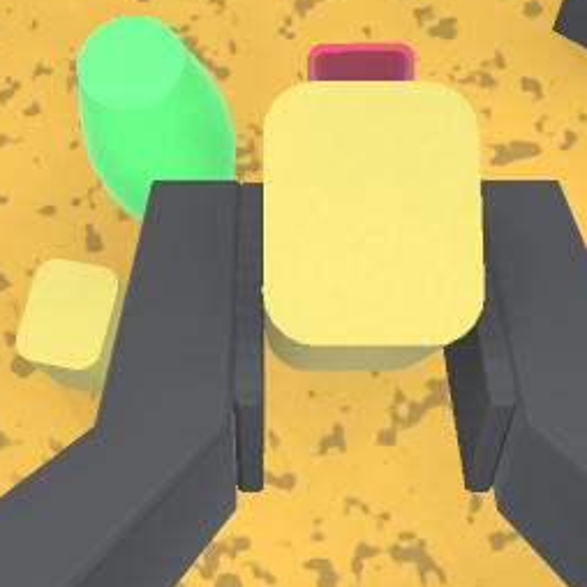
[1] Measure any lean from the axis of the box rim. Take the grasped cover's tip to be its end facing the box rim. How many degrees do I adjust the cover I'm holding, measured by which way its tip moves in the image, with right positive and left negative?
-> 4.3°
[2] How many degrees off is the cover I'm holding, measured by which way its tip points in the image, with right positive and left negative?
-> -4.3°
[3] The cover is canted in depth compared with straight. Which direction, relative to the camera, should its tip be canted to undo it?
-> Toward the camera
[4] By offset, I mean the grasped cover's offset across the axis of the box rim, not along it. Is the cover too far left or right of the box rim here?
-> left
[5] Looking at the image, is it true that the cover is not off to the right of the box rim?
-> Yes
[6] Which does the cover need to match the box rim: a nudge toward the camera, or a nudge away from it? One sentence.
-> It needs a nudge away from the camera.
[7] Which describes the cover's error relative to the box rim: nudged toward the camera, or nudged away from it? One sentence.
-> It's nudged toward the camera.
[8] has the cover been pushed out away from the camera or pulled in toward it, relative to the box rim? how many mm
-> pulled in toward the camera, 21 mm
